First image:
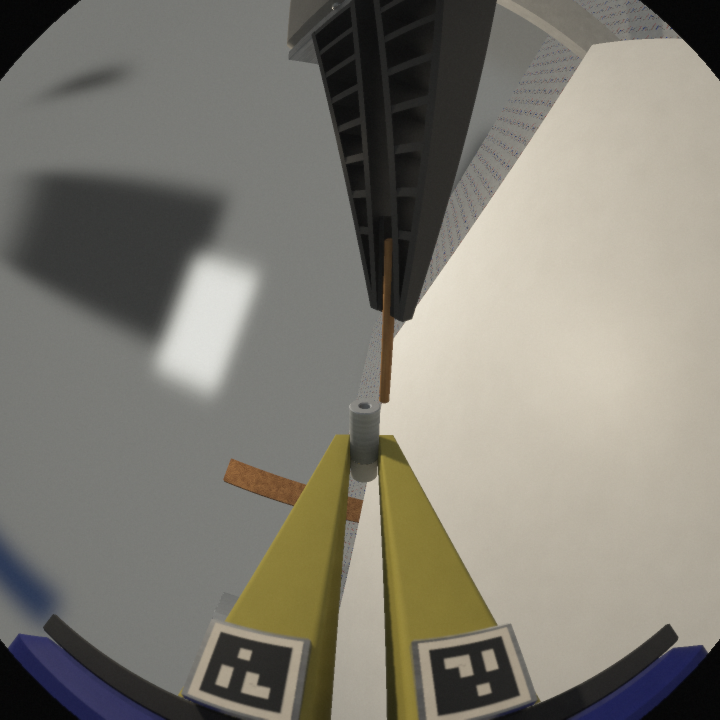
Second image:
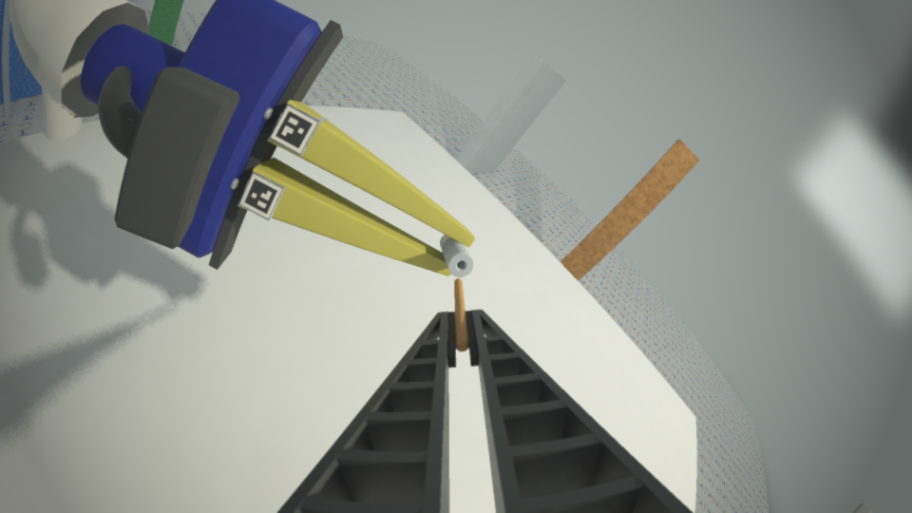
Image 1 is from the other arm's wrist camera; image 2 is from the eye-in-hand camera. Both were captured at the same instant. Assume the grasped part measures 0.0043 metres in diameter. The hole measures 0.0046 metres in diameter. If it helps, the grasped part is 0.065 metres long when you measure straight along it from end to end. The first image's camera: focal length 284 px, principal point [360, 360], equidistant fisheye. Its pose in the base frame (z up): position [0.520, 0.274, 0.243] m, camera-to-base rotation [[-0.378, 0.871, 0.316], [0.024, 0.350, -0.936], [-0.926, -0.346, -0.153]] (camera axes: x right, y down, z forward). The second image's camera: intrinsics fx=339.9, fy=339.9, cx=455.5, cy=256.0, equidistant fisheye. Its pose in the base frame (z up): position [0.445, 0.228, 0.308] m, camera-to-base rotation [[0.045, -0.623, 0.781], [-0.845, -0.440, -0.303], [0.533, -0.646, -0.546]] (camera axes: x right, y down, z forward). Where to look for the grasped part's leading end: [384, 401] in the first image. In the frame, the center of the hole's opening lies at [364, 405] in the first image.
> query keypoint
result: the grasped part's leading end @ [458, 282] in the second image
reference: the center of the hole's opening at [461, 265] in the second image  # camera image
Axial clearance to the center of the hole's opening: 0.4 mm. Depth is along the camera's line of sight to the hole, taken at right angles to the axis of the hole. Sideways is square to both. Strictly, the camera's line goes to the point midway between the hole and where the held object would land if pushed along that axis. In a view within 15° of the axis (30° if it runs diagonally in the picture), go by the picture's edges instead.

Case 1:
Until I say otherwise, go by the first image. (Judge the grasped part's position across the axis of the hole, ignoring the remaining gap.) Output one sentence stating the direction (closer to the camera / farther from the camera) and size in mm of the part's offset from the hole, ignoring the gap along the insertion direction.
The part is 4 mm farther from the camera.
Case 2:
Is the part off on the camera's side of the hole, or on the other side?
the other side
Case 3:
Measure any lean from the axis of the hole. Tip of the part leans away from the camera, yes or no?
Yes
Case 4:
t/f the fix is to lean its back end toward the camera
false
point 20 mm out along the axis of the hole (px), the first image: [365, 359]
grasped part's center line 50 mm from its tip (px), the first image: [389, 282]
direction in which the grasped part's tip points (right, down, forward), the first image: [0.00, 0.86, 0.51]
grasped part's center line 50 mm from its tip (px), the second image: [461, 327]
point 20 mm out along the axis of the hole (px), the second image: [469, 282]
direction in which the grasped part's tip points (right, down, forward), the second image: [-0.01, -0.25, 0.97]
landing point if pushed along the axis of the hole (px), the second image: [458, 281]
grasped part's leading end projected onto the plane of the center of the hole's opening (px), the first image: [384, 401]
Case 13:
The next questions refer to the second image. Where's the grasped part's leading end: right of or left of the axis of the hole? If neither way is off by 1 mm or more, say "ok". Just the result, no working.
left
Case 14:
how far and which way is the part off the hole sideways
5 mm left
